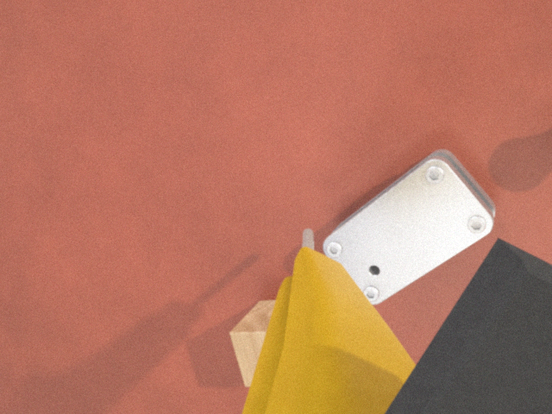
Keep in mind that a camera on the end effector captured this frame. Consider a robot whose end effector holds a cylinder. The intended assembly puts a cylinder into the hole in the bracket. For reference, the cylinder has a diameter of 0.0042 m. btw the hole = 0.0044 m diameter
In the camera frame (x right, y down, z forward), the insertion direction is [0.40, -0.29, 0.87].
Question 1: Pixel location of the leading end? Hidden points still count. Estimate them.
(308, 233)

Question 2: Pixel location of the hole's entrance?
(374, 270)

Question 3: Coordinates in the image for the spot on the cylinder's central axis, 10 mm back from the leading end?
(308, 241)

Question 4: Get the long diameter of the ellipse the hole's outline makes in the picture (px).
11 px

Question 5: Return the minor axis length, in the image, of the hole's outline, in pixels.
10 px

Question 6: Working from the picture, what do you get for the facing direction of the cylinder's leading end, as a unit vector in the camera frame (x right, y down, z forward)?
[0.06, -0.26, 0.96]

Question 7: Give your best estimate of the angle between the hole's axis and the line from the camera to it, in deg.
27 degrees

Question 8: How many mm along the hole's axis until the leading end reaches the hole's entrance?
8.2 mm

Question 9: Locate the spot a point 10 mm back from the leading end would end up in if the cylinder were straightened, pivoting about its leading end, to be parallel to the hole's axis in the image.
(299, 242)

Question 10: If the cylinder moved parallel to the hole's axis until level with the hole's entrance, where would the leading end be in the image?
(315, 226)

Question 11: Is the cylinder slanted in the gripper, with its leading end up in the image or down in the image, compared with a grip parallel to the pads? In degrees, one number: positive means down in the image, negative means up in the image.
0

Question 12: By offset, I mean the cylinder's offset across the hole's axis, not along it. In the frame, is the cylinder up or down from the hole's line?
It's up from the line in the frame.

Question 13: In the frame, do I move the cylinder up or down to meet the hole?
down

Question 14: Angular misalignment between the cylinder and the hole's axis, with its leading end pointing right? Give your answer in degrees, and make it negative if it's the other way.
-20

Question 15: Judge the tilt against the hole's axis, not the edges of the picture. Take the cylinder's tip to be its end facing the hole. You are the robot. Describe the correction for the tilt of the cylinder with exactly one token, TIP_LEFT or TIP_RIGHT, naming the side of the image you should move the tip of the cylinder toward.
TIP_RIGHT
